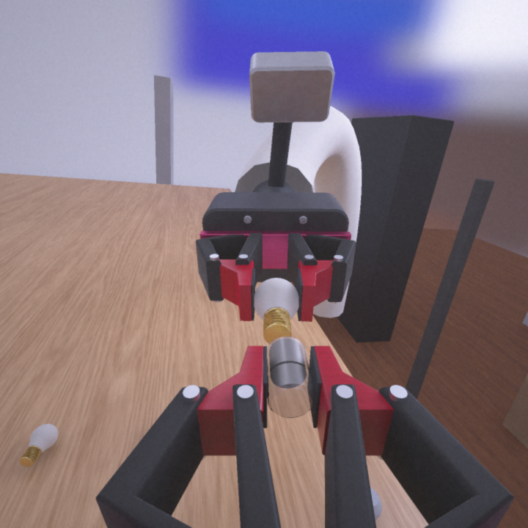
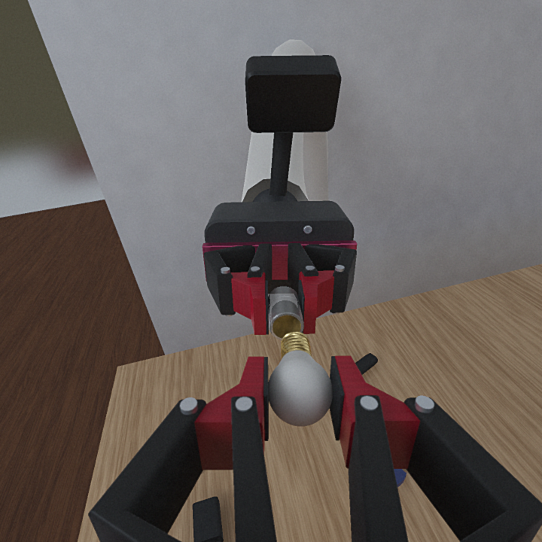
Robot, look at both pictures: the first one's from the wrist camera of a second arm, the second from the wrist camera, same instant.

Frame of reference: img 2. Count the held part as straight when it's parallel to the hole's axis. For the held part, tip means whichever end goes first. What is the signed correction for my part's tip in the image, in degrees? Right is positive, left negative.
-2.1°

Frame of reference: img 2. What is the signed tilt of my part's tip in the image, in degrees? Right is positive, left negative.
2.1°

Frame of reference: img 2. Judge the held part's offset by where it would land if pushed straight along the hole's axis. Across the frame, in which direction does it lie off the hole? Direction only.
right

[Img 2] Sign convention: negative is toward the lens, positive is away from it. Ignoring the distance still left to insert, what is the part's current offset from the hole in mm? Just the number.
1

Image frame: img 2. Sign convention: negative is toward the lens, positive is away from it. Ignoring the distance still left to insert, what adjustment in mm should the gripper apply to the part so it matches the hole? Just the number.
-1
